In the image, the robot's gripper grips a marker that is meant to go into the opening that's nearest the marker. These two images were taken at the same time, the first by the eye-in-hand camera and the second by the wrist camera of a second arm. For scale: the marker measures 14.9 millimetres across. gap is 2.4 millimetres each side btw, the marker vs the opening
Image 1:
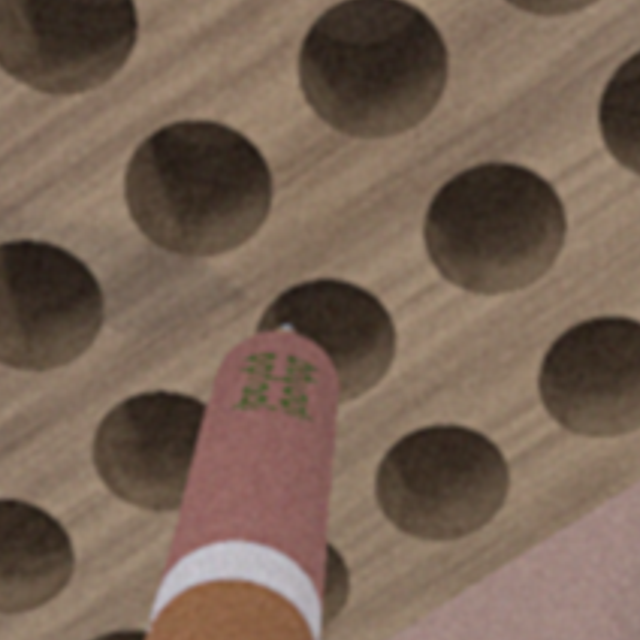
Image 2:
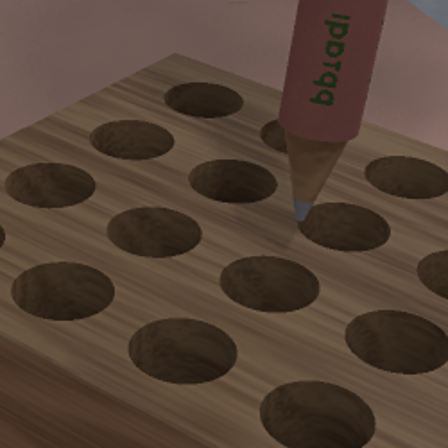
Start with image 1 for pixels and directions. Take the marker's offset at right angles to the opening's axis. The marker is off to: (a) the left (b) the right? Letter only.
a
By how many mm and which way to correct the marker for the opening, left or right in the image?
5.1 mm right
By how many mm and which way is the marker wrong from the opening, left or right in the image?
5.1 mm left
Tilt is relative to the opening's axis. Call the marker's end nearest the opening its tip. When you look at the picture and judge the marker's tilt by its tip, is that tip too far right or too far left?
The tip is too far right.
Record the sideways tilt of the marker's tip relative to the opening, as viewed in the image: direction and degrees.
Right, 3°
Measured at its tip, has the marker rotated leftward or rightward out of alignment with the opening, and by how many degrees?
Rightward, 3°
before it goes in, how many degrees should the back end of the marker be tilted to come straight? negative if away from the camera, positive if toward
-4°
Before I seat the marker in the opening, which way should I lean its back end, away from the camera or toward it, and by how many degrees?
Away from the camera, by 4 degrees.
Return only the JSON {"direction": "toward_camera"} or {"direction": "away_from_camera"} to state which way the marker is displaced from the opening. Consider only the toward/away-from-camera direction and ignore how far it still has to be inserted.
{"direction": "toward_camera"}
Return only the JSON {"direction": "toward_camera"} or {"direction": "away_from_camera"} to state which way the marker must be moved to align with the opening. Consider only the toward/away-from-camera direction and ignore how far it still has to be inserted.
{"direction": "away_from_camera"}
